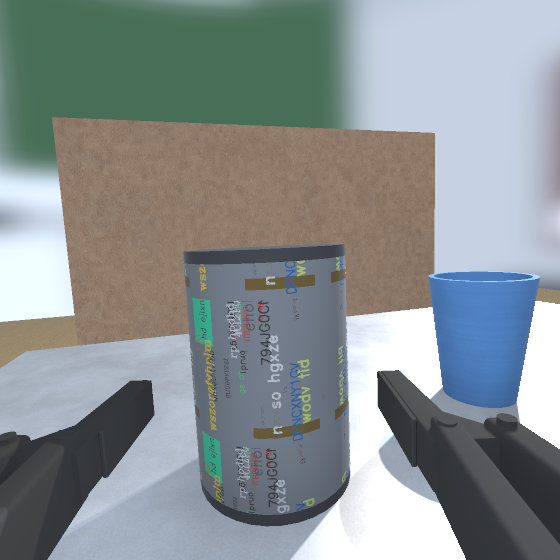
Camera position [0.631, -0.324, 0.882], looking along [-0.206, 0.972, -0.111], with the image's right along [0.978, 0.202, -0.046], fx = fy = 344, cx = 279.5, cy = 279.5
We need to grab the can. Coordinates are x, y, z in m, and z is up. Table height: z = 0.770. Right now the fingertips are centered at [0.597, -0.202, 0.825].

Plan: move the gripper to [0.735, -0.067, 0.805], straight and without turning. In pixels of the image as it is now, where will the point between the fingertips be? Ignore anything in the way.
[508, 343]

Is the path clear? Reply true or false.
false

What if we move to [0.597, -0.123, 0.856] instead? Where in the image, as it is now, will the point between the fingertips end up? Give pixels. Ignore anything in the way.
[294, 285]

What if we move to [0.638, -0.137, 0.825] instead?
[367, 343]

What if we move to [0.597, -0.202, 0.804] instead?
[267, 445]

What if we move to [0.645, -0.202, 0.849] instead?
[395, 334]
